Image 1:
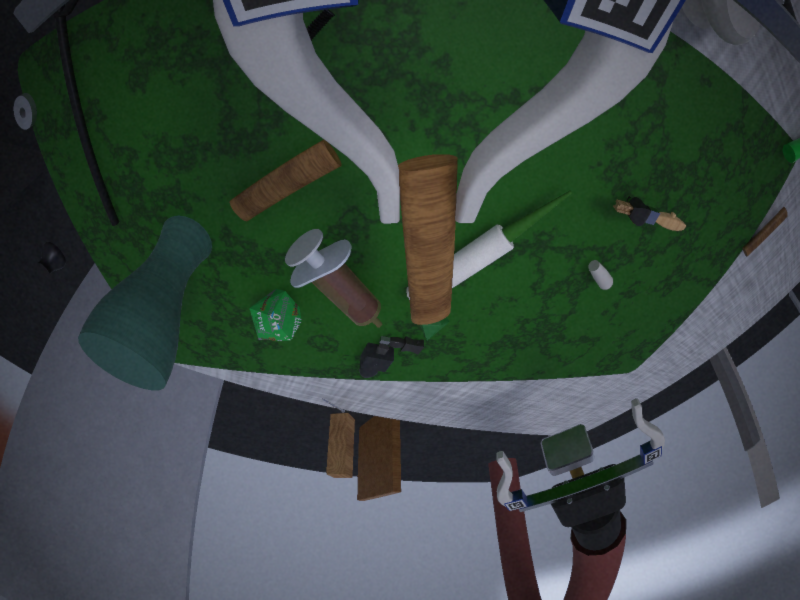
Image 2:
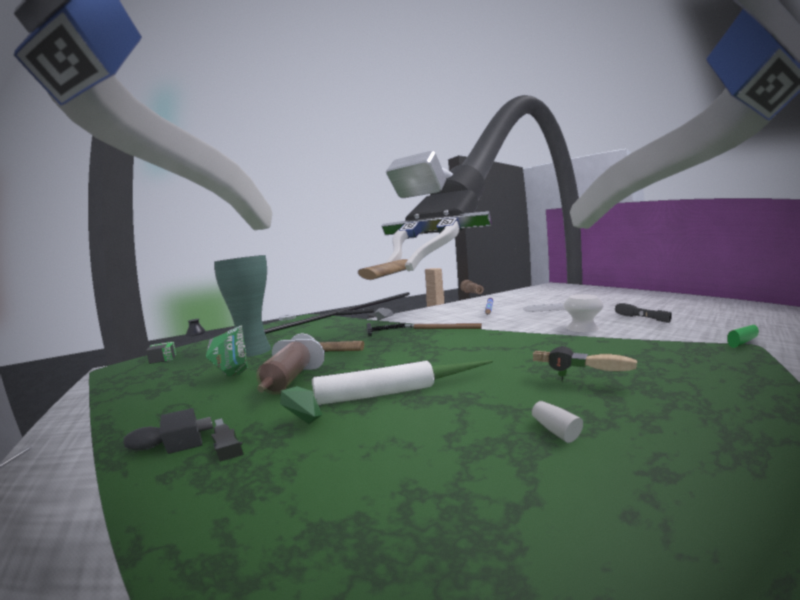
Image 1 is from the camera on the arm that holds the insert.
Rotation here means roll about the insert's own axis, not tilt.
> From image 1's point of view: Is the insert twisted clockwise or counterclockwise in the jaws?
Counterclockwise
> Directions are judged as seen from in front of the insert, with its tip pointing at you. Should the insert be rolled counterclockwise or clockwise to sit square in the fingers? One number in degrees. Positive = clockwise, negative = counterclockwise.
-16
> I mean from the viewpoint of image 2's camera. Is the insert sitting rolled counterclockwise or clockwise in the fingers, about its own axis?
Clockwise
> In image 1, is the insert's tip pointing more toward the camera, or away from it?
Away
